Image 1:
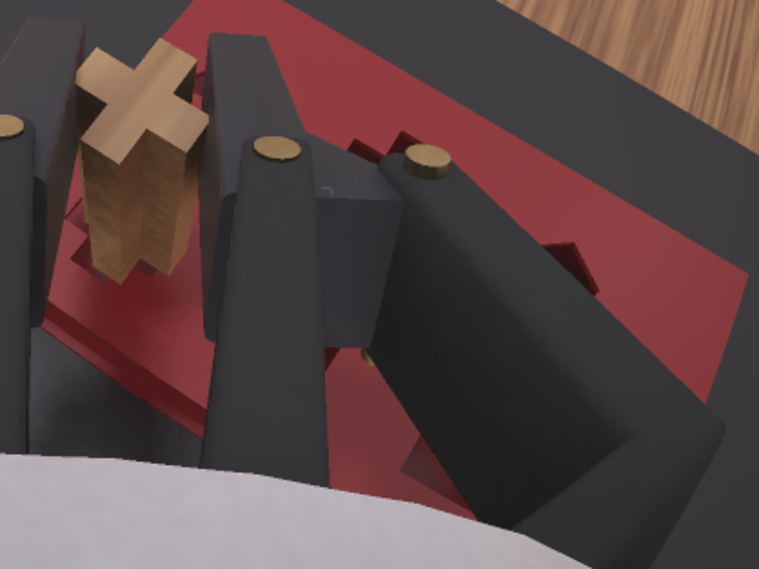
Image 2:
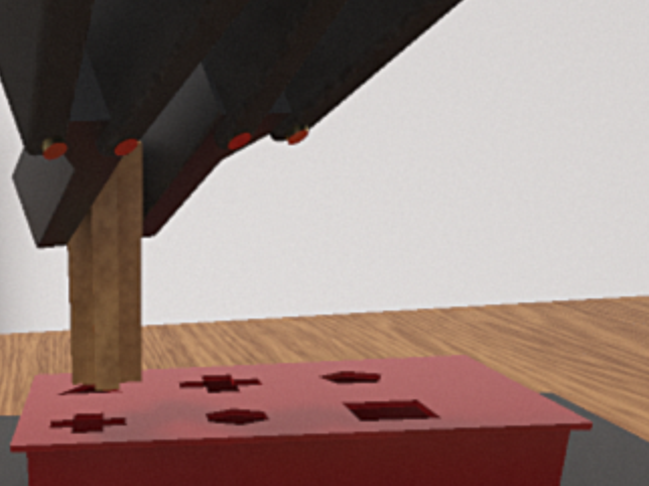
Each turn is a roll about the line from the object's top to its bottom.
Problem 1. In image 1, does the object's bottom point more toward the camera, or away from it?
away
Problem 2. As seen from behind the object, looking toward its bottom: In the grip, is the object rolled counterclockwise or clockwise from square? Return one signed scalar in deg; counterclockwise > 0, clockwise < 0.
-30
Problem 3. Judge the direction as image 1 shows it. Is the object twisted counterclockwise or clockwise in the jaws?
clockwise
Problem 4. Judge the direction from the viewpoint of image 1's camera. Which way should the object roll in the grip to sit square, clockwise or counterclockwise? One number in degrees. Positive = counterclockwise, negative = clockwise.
30
